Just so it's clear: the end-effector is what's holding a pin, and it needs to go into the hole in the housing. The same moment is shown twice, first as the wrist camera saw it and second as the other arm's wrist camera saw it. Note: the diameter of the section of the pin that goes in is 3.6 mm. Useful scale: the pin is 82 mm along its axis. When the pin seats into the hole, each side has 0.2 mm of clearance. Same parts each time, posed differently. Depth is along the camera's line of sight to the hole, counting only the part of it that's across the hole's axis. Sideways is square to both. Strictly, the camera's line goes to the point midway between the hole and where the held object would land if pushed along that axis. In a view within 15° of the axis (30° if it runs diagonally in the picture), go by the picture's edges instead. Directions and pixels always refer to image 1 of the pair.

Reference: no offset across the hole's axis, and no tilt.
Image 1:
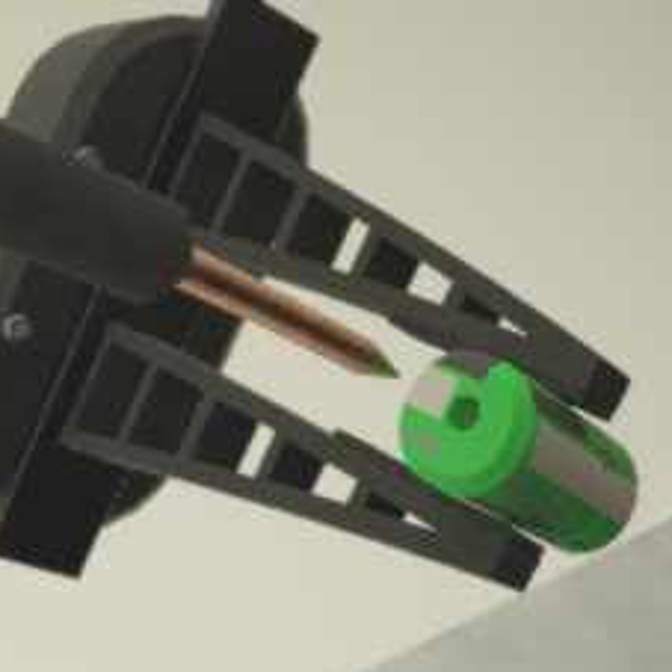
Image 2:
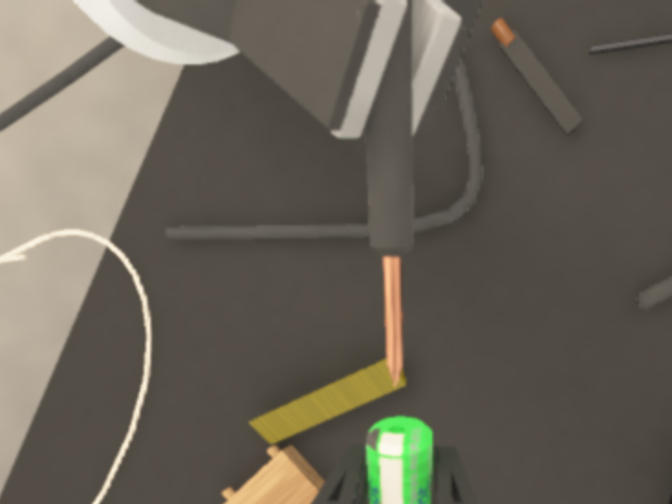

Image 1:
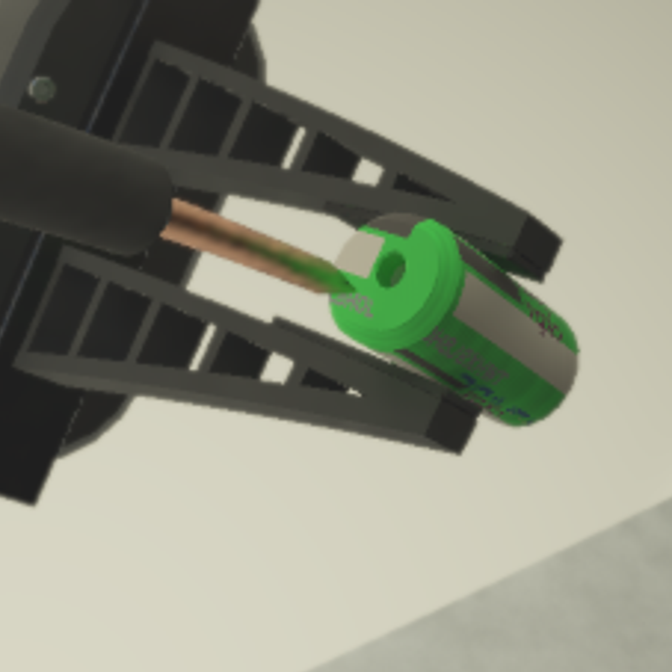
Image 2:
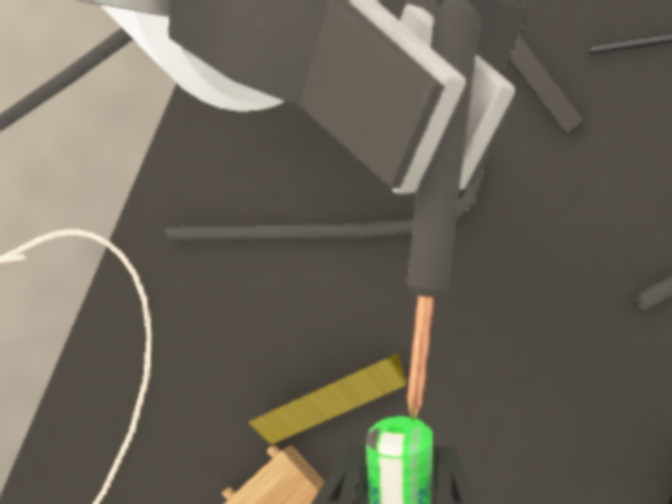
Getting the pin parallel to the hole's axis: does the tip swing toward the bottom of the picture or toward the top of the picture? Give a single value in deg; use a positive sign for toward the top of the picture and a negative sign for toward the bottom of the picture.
-5
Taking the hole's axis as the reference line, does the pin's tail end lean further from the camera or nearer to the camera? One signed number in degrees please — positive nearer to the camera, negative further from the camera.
10
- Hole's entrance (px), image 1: (389, 269)

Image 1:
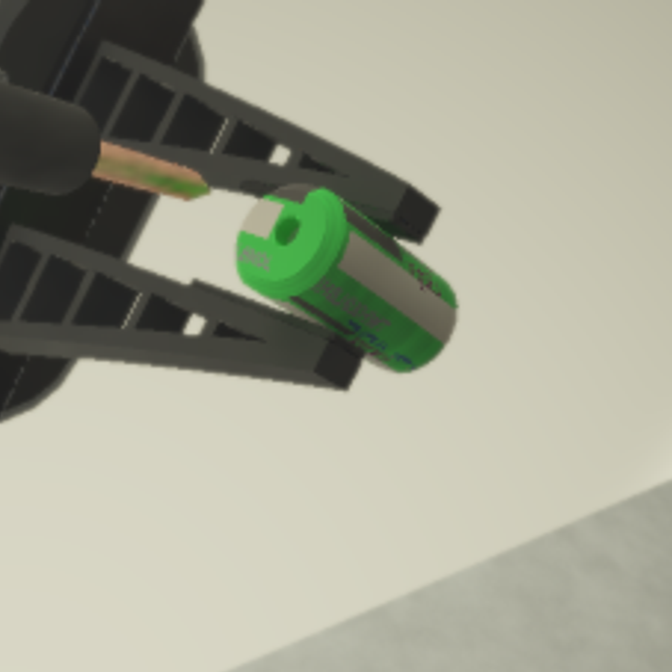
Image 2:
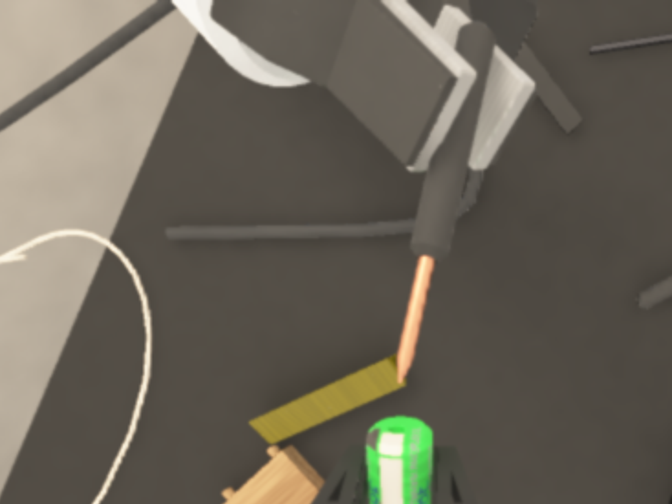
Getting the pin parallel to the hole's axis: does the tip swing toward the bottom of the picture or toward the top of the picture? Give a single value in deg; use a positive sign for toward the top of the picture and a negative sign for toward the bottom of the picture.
-7
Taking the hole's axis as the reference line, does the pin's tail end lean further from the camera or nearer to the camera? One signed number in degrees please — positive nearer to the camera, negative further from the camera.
29
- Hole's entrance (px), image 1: (286, 230)

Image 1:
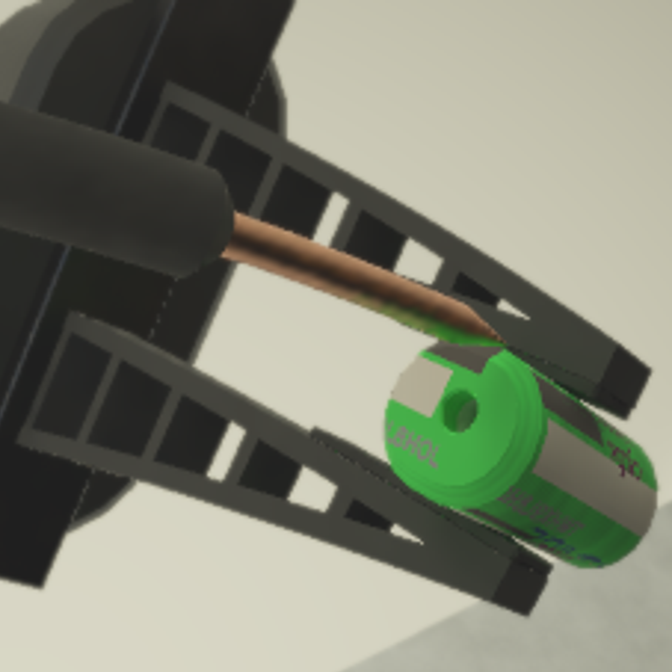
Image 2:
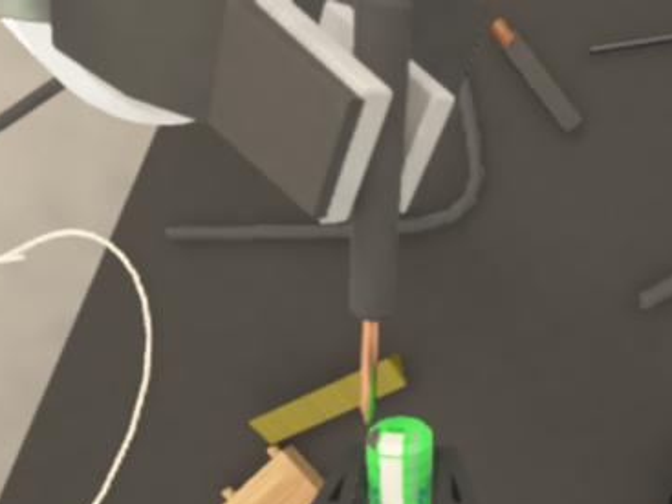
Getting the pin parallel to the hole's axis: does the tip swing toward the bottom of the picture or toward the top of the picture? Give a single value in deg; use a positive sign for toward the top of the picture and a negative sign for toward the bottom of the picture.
-7
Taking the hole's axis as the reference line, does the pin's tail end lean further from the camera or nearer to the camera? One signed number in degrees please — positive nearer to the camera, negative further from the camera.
-12
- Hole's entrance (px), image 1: (458, 411)
